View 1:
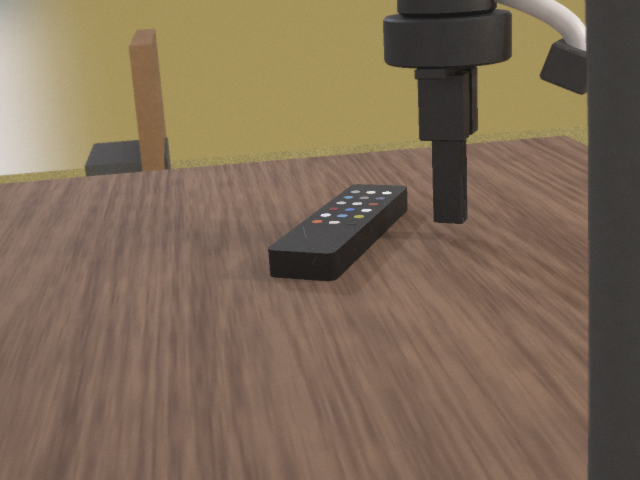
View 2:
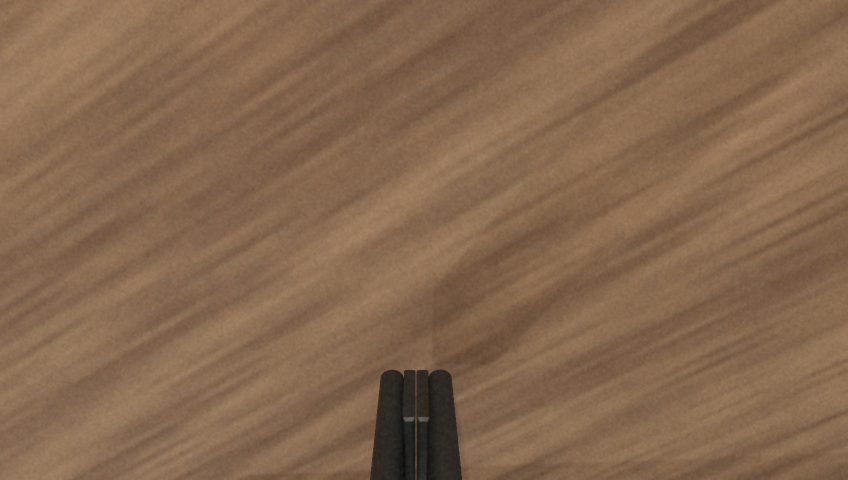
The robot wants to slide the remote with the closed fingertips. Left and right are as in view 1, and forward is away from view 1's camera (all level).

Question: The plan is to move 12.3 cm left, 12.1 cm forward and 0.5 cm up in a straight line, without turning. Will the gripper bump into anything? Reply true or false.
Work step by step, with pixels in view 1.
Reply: Path of the gripper's tip: (450, 220) to (277, 181)
Height above the table: 1.1 cm to 1.6 cm
After 4.0 cm, a finger hits the remote at (388, 203).
Answer: true
